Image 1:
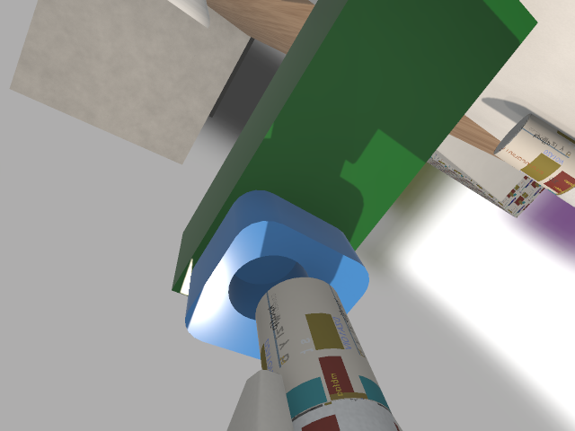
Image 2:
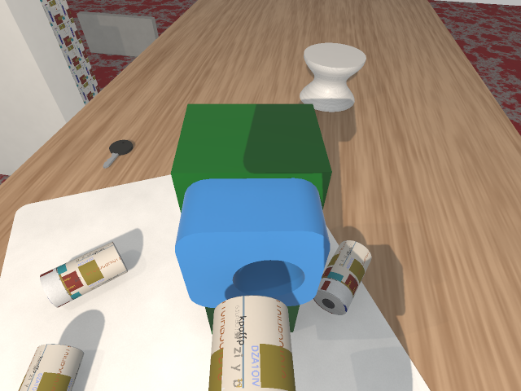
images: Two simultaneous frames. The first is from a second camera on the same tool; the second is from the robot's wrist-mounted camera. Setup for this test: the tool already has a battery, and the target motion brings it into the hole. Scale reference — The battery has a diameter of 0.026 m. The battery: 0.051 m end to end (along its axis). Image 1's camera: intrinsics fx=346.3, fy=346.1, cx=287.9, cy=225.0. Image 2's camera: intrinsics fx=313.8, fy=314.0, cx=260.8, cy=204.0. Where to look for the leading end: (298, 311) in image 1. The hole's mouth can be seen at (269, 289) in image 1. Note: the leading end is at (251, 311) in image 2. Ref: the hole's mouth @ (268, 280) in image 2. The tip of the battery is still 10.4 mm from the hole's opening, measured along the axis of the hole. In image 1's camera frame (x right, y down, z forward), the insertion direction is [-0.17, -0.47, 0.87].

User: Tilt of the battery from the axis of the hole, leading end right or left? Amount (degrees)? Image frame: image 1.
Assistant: 0°

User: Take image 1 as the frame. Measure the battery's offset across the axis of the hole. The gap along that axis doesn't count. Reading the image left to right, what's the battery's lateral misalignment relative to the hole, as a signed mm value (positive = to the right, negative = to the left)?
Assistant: +7.1 mm

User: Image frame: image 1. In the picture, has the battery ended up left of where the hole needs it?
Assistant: No

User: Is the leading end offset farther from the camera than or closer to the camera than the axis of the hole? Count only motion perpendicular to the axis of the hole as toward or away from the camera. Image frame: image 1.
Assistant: Farther

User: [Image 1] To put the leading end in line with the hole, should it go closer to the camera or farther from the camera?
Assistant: Closer

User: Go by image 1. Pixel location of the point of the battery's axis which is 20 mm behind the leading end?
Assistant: (313, 365)

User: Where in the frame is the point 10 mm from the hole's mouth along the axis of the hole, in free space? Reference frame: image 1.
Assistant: (273, 310)

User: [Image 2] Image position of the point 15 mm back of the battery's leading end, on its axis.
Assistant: (251, 356)

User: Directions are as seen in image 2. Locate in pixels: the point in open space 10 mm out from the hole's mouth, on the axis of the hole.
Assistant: (270, 305)

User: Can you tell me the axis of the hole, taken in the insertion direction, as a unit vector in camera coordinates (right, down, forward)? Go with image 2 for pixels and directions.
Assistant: [-0.03, -0.73, 0.68]

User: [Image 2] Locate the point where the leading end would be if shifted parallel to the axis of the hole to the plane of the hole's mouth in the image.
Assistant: (250, 284)

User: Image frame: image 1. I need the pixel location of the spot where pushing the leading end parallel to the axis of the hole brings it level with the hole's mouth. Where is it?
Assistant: (292, 289)

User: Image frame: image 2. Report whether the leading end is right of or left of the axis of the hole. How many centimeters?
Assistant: 0.67 cm left

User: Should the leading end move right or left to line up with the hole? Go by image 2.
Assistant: Right
